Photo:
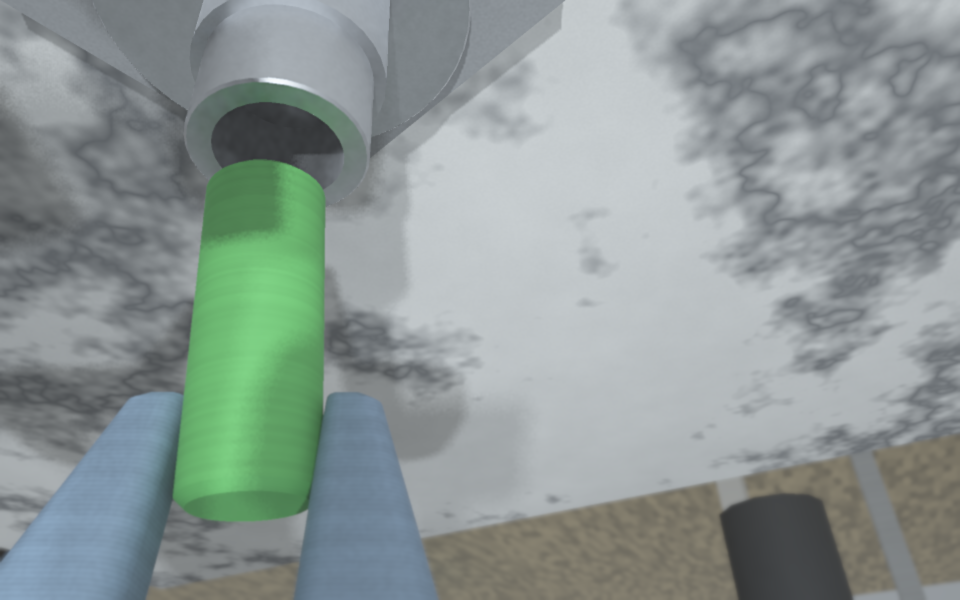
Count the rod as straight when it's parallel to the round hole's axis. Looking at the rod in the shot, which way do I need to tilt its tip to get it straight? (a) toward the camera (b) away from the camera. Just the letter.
b
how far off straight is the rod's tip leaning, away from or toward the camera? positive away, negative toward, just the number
-4°
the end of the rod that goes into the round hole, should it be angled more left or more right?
right
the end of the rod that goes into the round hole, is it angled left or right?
left
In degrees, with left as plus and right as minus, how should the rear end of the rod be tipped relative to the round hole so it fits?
+5°
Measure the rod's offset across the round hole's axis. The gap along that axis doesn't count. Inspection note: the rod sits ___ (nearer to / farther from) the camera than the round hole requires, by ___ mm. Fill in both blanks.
Farther from, 6 mm
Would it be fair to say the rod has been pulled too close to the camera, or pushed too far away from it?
pushed
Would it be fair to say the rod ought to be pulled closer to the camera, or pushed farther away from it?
pulled
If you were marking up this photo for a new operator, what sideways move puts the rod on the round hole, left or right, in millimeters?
Right, 1 mm
